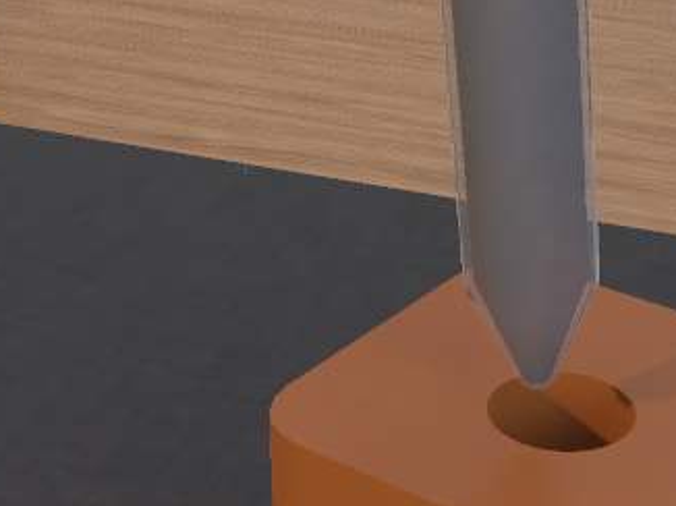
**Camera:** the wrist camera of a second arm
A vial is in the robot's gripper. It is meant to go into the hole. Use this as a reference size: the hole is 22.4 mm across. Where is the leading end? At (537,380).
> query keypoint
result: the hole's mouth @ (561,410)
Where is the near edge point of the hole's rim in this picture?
(559,451)
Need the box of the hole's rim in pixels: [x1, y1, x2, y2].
[486, 371, 635, 451]
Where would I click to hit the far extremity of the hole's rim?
(562,372)
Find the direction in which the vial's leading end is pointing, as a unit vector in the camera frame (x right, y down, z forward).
[0.09, 0.88, 0.47]
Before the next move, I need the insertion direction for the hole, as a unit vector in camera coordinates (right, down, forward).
[-0.01, 0.91, 0.43]
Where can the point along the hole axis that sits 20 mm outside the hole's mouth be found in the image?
(568,292)
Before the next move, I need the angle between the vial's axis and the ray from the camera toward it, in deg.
56°
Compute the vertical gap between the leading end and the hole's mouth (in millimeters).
6.7 mm
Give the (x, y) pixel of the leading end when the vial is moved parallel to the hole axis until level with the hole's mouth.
(535,419)
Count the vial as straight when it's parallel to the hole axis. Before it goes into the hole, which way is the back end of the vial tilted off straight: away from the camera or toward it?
The back end is tilted 4° toward the camera.
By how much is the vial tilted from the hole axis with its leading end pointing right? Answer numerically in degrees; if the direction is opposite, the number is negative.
5
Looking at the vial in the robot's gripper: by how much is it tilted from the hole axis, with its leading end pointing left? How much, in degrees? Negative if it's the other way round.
-5
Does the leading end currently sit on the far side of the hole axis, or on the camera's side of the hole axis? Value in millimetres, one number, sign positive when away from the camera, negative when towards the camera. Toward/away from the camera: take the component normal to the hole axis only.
-3.0
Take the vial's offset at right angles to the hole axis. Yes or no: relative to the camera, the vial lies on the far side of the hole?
No
